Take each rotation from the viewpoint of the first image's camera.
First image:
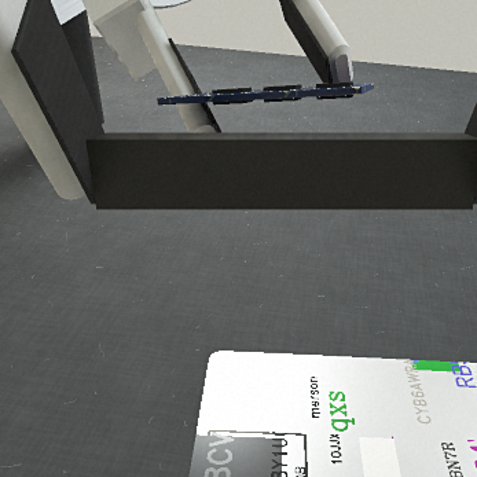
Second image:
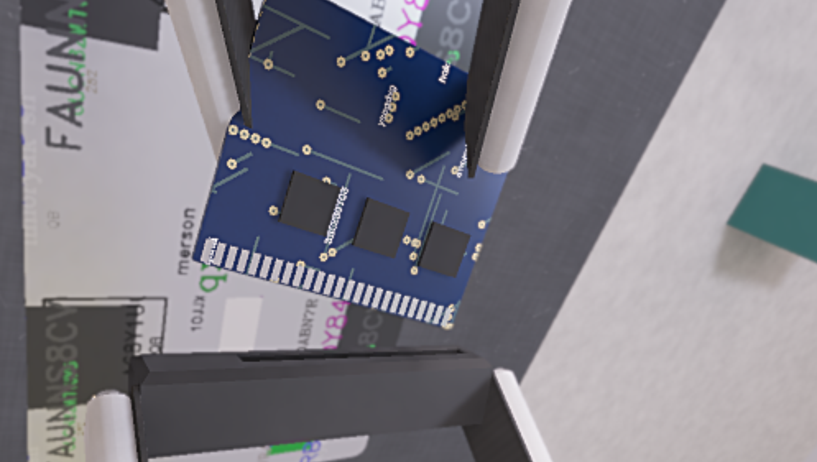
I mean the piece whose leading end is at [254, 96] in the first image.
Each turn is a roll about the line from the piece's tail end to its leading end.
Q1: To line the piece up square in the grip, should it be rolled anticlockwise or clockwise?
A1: Anticlockwise
